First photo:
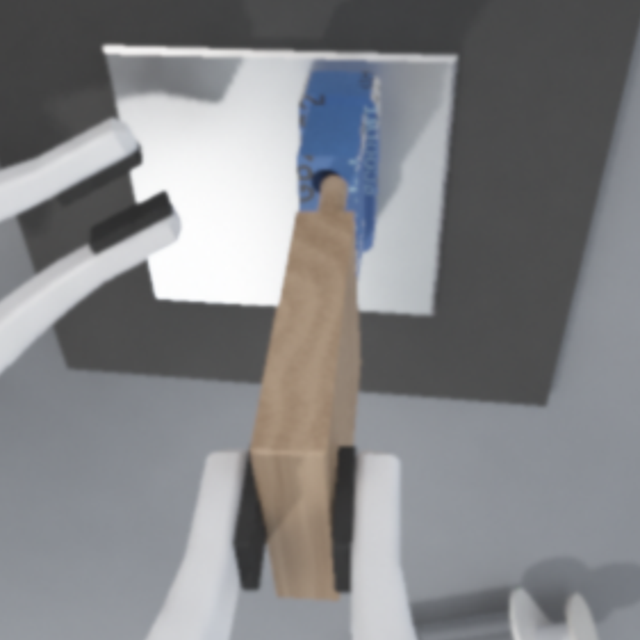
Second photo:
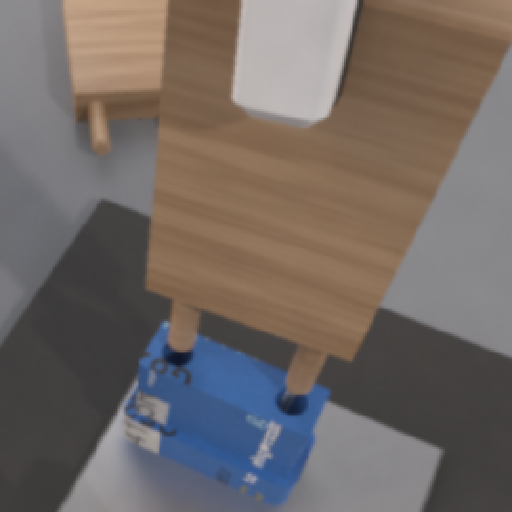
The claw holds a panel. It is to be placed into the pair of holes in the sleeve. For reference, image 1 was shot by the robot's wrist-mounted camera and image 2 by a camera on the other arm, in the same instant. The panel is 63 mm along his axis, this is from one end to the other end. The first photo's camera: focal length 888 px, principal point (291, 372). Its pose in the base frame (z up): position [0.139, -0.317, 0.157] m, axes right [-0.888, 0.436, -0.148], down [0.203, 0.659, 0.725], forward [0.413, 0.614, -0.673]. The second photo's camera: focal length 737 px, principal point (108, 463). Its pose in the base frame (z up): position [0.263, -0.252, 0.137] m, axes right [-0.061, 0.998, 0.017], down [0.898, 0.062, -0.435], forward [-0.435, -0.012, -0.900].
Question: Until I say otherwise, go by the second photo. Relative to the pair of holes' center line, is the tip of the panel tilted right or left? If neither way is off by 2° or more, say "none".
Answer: none
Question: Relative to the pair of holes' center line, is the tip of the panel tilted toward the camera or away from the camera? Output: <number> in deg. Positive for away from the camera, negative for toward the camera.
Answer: -2
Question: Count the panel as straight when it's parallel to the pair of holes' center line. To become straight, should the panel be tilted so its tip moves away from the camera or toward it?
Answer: It should be tilted so its tip moves away from the camera.
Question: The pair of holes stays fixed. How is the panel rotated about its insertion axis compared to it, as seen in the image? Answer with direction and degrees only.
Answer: counterclockwise 2 degrees
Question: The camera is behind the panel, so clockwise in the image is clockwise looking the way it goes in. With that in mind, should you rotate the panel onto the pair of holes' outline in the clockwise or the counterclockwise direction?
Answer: Rotate it in the clockwise direction.
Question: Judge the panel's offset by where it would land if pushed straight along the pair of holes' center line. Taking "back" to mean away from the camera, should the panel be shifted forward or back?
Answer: forward
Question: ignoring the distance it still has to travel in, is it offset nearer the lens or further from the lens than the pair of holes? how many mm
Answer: further from the lens, 2.0 mm
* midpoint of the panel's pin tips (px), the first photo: (337, 236)
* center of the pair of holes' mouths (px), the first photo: (327, 231)
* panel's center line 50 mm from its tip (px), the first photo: (309, 453)
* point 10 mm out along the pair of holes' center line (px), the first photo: (320, 268)
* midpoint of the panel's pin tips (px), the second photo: (238, 363)
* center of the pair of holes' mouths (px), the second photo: (233, 377)
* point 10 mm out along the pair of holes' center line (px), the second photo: (244, 342)
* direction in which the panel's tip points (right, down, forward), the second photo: [-0.01, 0.47, 0.88]
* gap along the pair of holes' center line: 0.13 cm
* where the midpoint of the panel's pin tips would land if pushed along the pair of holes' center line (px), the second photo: (237, 368)
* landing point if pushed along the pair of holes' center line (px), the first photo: (338, 231)
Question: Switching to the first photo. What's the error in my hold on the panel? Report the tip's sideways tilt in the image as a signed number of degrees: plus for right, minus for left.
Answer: -2°
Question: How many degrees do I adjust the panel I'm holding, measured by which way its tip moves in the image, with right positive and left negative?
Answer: 2°
